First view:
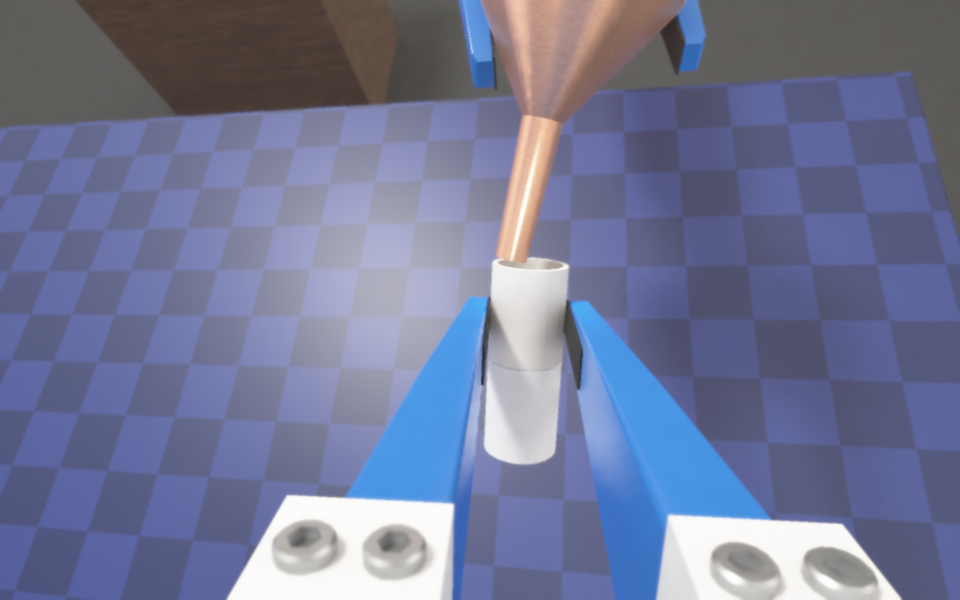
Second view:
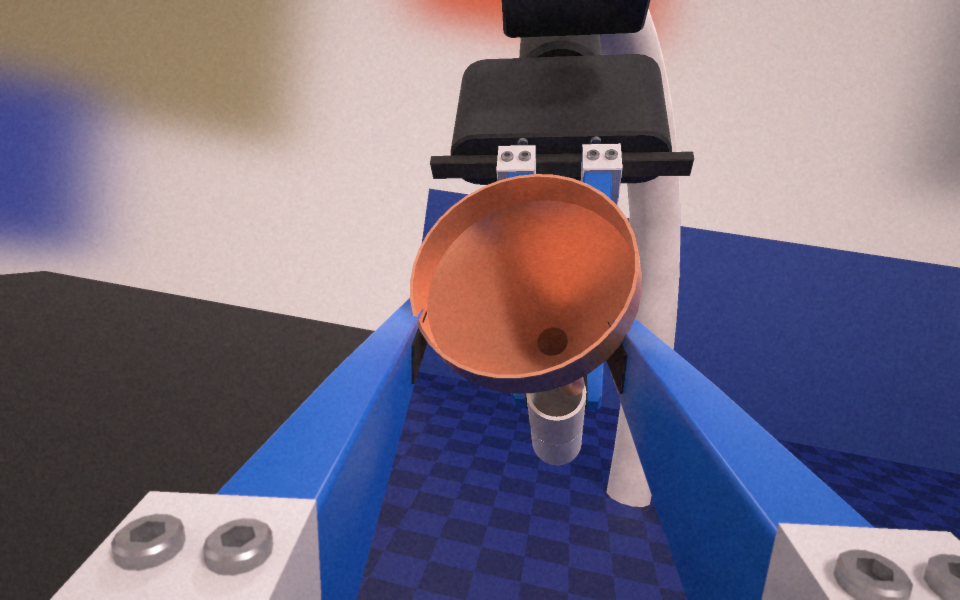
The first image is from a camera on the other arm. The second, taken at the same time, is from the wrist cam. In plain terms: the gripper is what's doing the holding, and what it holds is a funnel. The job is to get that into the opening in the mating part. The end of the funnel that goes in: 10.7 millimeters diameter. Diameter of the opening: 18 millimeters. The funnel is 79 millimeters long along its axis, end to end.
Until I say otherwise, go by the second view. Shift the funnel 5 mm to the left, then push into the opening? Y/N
No. Tilt the funnel's rear end 10 degrees to the right and 3 degrees further from the camera, pivoting on its tip. Then make that move, and slide it straight in.
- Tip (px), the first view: (510, 259)
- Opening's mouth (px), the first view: (530, 263)
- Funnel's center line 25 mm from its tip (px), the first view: (532, 165)
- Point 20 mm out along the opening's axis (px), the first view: (535, 189)
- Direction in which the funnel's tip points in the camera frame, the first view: [-0.22, 0.96, 0.18]
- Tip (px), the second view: (572, 384)
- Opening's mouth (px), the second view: (556, 391)
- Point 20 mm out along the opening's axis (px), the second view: (555, 367)
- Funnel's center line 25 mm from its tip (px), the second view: (559, 356)
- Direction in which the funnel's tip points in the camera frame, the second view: [0.28, 0.46, 0.84]
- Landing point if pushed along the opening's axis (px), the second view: (572, 385)
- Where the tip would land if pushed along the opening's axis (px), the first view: (510, 264)

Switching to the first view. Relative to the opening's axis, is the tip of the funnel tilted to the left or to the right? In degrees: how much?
Left, 10 degrees

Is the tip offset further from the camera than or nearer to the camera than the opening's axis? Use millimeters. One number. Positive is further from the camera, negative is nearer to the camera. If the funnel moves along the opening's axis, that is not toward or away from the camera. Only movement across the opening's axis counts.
-2

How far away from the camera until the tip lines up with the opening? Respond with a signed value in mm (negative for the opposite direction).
2
